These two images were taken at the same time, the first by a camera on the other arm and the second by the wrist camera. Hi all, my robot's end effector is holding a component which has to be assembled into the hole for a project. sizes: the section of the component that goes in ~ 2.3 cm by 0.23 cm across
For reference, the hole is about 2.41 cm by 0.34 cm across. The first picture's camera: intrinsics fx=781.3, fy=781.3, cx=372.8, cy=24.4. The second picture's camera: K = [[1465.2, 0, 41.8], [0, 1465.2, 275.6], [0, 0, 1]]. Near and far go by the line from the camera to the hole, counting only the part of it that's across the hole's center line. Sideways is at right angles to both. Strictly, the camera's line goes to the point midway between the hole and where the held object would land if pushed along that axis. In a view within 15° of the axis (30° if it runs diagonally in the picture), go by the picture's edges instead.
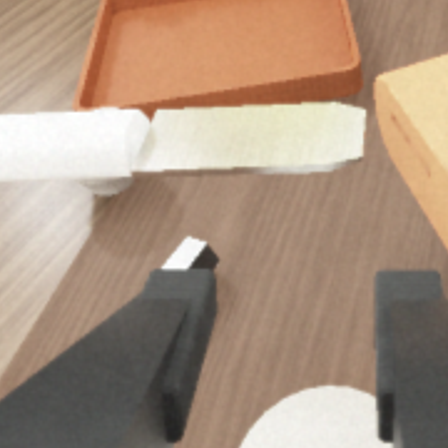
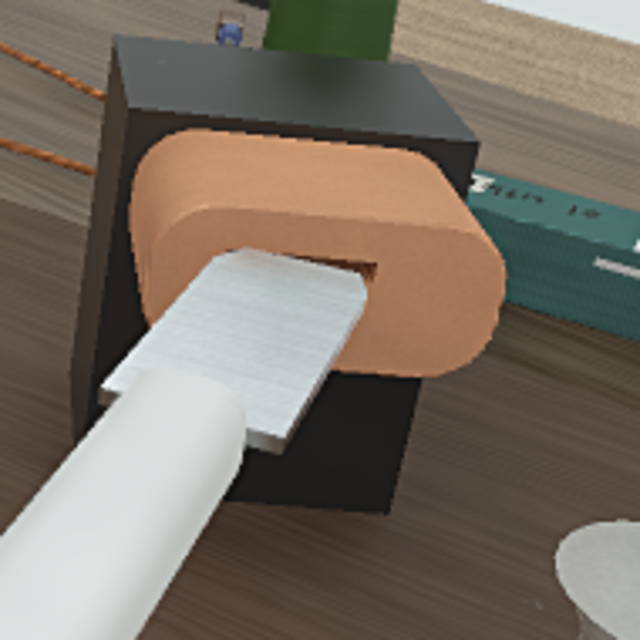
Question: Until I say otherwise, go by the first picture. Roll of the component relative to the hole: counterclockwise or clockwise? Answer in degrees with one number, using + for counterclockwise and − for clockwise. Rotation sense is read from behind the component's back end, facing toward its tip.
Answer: 1.7

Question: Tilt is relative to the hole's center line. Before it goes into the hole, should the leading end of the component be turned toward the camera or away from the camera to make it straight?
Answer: away

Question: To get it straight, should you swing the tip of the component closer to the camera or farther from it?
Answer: farther

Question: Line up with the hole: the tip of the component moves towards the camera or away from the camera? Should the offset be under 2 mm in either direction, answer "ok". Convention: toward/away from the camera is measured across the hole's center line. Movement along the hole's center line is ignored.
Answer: ok

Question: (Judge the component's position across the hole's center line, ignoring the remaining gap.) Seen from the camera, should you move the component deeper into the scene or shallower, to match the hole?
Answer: Deeper

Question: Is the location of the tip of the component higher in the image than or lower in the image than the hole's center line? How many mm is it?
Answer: 5.3 mm higher

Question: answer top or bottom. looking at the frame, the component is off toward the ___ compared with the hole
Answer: top

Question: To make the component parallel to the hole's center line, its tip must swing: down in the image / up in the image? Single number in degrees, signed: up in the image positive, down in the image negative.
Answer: 16.0

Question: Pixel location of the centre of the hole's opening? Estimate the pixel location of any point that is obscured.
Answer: (409, 142)

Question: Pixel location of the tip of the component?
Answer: (364, 134)

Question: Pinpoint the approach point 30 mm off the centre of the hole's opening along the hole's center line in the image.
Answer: (292, 181)

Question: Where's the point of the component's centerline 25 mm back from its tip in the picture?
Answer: (262, 138)

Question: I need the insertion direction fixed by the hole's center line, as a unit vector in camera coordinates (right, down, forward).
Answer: [0.93, -0.27, 0.26]

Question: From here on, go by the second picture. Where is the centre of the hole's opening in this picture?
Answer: (300, 265)

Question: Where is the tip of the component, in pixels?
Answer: (301, 263)

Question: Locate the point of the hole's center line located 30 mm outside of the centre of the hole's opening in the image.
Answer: (337, 354)

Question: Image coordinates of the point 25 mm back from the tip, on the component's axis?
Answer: (256, 326)

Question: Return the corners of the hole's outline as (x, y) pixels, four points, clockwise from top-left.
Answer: (227, 248), (377, 263), (373, 282), (223, 268)

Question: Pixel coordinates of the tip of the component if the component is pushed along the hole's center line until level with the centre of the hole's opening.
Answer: (290, 236)

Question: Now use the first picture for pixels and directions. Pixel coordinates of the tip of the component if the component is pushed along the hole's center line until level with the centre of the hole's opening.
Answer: (403, 121)

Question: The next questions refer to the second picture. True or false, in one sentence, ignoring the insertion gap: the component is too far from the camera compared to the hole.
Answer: False, it is not too far from the camera.

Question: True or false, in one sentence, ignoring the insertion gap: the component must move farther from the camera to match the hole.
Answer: True, it must move farther from the camera.
